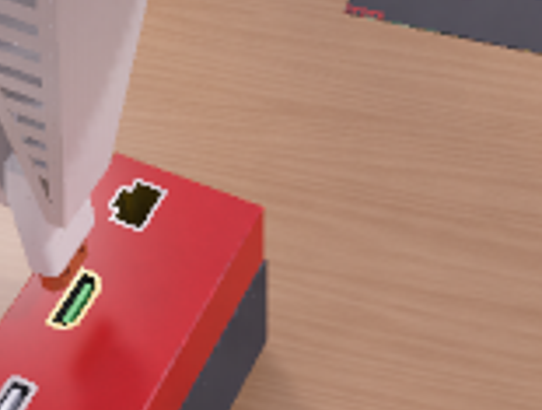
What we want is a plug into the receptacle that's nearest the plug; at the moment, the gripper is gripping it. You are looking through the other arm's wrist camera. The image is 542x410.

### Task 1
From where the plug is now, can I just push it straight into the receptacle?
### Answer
Yes. It's lined up and straight, so push it straight in.
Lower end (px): (68, 268)
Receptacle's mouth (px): (76, 300)
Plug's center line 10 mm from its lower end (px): (61, 240)
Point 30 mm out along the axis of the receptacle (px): (56, 220)
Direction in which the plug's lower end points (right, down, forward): [0.01, 0.51, 0.86]
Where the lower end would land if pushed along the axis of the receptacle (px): (76, 300)
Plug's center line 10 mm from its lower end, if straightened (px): (61, 240)
